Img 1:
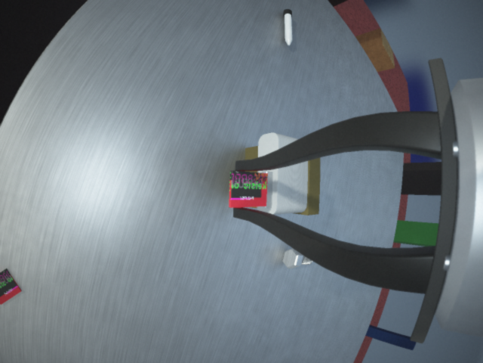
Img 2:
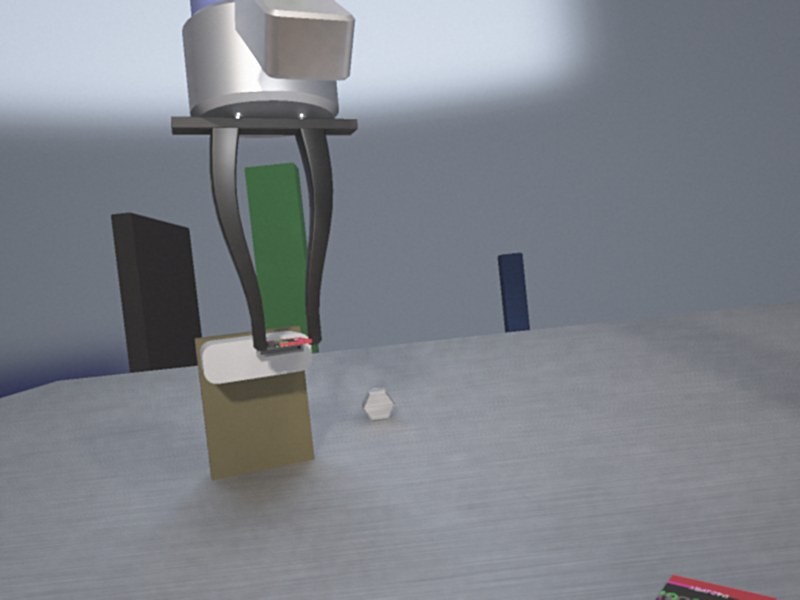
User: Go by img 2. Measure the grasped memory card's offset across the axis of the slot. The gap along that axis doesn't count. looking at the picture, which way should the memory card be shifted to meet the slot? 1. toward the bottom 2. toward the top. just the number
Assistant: 1
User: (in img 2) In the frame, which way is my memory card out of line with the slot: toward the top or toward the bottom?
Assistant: top
